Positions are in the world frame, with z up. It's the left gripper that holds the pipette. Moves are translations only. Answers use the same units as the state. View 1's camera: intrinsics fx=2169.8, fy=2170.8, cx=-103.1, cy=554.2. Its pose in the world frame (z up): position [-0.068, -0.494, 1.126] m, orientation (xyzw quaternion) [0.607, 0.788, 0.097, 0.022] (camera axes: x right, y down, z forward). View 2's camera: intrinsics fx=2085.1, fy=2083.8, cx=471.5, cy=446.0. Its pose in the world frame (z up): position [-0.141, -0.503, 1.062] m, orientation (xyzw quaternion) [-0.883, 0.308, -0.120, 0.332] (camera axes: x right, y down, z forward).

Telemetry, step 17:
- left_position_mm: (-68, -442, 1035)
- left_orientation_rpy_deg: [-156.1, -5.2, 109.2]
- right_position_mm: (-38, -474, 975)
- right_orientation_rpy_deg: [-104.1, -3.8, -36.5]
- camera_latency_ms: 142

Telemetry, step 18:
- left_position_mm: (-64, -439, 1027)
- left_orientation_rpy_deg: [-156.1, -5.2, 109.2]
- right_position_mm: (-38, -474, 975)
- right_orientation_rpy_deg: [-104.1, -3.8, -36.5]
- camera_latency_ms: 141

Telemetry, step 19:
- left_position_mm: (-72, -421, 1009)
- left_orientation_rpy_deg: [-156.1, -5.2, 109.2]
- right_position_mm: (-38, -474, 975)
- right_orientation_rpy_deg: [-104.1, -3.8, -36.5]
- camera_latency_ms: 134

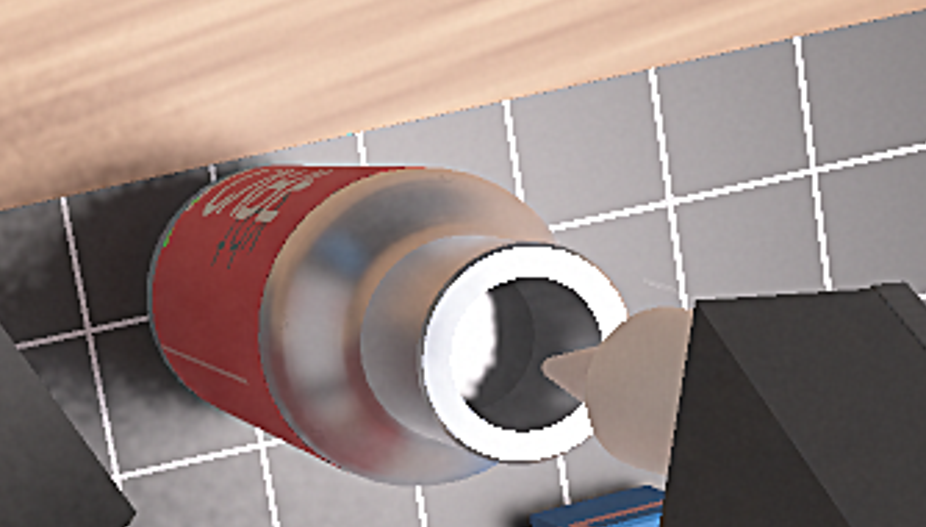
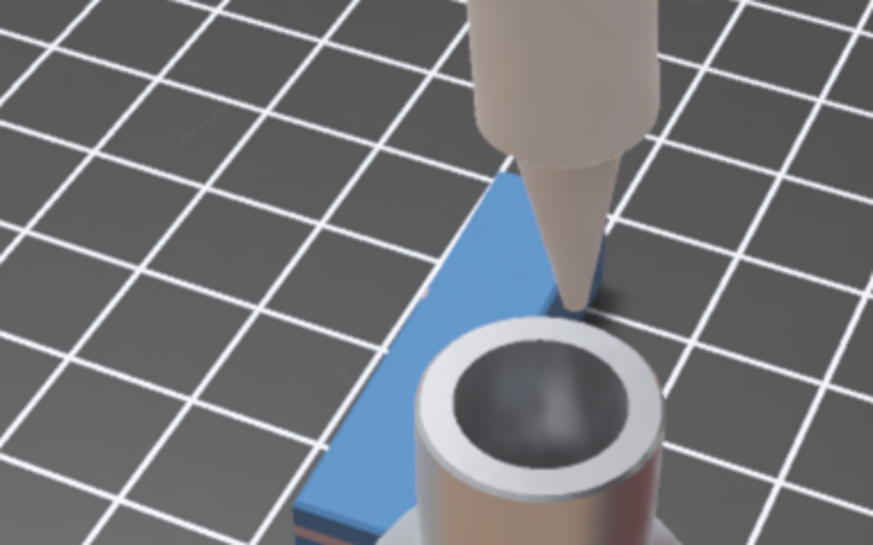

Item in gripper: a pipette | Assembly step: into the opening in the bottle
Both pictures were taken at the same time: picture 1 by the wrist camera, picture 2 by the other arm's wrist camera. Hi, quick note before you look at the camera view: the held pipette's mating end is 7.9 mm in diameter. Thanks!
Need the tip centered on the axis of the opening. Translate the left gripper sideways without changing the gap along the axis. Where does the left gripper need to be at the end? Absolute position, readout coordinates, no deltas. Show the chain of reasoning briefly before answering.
Now at (-72, -421, 1009)
Move by (-1, 3, 0)
x: -72 - 1 = -73
y: -421 + 3 = -418
z: 1009 + 0 = 1009
So: (-73, -418, 1009)

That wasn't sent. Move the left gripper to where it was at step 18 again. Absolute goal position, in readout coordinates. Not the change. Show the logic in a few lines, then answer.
Now at (-72, -421, 1009)
Move by (8, -18, 18)
x: -72 + 8 = -64
y: -421 - 18 = -439
z: 1009 + 18 = 1027
So: (-64, -439, 1027)

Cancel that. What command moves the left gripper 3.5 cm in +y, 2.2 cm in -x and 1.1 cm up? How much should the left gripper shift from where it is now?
(-22, 35, 11)
